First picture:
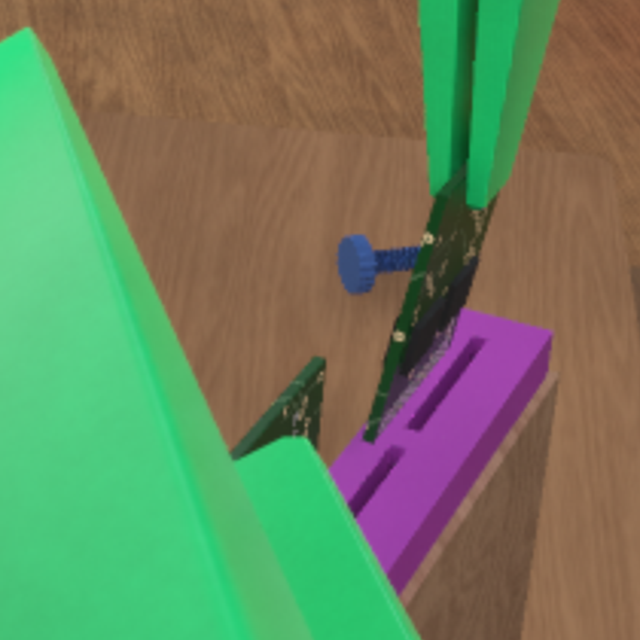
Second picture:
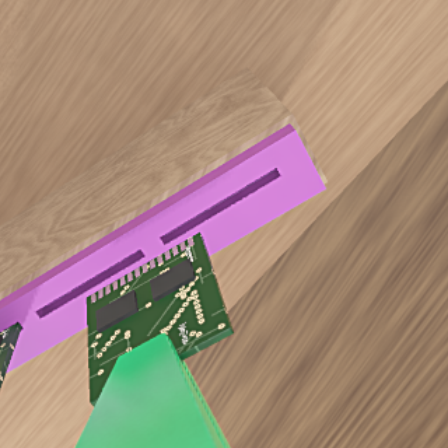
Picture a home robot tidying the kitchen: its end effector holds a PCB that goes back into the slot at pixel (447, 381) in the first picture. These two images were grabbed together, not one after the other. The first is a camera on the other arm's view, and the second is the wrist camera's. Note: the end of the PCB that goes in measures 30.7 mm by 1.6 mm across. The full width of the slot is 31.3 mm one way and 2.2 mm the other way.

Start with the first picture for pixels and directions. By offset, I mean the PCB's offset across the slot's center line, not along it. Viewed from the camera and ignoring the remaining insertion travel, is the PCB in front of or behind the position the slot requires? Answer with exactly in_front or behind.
in_front

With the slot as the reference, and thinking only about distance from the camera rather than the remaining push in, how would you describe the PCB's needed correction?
Further from the camera

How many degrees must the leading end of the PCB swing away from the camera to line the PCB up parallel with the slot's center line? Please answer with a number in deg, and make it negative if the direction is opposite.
-3

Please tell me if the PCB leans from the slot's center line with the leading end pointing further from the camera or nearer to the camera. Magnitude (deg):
further, 3°

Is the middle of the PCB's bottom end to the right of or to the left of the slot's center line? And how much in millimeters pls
left, 5.5 mm

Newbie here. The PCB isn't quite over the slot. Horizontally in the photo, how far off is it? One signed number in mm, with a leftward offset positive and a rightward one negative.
+5.5 mm

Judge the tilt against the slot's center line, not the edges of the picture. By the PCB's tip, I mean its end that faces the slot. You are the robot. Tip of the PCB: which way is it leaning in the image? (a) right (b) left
b

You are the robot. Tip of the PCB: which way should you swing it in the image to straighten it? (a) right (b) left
a
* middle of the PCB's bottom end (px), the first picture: (407, 392)
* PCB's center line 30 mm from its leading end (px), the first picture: (464, 207)
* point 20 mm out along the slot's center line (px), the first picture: (462, 260)
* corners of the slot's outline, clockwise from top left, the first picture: (474, 334), (487, 338), (419, 431), (404, 427)
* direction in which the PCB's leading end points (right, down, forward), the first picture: [-0.18, 0.84, 0.51]
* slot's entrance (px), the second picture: (219, 207)
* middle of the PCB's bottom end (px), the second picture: (143, 267)
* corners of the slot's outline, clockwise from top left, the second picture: (159, 237), (276, 168), (281, 176), (164, 245)
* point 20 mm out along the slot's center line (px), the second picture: (227, 235)
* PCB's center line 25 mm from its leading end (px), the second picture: (153, 328)
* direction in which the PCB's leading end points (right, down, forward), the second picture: [-0.09, -0.58, 0.81]
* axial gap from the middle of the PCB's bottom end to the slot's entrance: 8.8 mm
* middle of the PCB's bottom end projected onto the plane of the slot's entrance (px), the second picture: (143, 253)
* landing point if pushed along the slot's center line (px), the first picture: (400, 447)

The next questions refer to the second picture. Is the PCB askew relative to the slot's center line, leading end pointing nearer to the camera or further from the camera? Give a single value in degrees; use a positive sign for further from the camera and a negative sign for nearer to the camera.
-9

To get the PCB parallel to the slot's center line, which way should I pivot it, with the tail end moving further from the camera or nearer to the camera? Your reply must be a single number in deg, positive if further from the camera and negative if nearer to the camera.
-9

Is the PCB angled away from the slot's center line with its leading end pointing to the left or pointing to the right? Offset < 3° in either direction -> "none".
left

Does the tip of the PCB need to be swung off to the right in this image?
Yes.
